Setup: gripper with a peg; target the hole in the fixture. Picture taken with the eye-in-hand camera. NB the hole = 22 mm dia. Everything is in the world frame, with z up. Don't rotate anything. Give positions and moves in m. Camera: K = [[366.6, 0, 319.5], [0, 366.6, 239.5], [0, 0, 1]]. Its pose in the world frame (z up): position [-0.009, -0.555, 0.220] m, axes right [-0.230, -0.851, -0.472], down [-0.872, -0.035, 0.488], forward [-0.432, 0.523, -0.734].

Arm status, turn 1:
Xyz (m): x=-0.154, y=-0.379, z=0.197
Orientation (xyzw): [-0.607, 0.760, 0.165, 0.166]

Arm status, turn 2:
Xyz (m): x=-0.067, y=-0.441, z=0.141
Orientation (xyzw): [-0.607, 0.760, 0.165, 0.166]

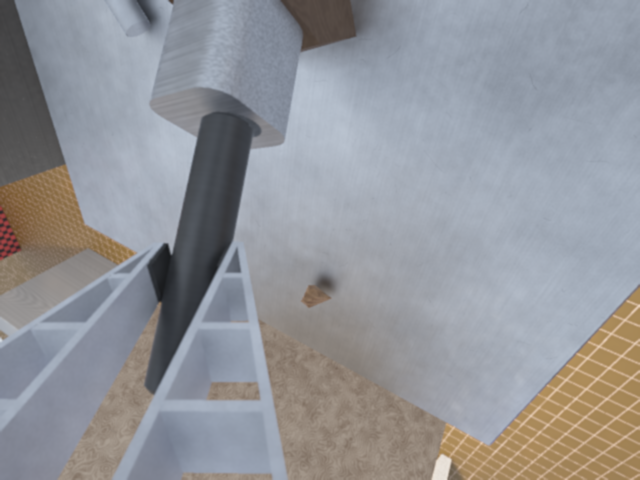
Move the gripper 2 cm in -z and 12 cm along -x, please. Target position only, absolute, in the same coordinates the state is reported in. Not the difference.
x=-0.187, y=-0.441, z=0.121

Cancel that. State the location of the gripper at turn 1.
x=-0.154, y=-0.379, z=0.197

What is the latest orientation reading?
[-0.607, 0.760, 0.165, 0.166]
